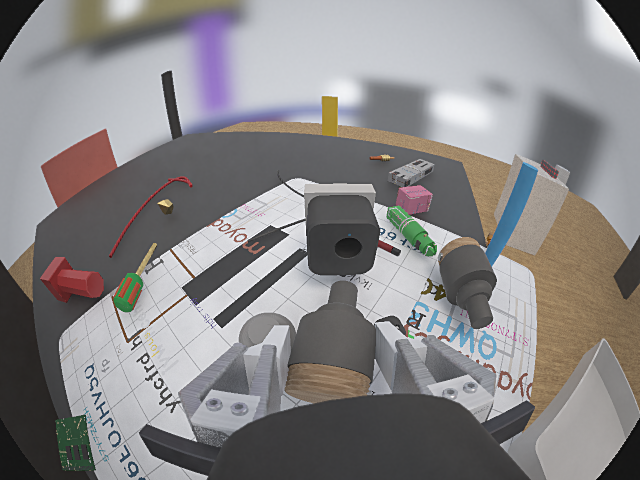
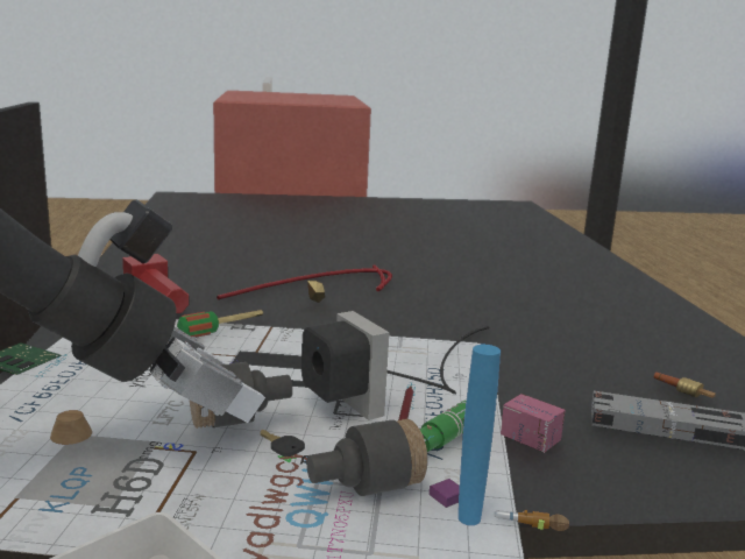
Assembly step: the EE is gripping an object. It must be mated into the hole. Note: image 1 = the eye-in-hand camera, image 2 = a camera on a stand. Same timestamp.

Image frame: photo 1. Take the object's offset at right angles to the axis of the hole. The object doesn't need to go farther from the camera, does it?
No, it doesn't.

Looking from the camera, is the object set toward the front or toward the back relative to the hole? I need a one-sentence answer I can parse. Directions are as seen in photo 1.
It is set toward the back.

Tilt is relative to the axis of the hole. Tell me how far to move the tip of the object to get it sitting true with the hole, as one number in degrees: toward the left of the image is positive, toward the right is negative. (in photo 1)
12°

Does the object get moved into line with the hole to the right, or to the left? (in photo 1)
right

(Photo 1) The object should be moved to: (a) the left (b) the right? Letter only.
b

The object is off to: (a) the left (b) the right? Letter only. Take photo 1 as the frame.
a
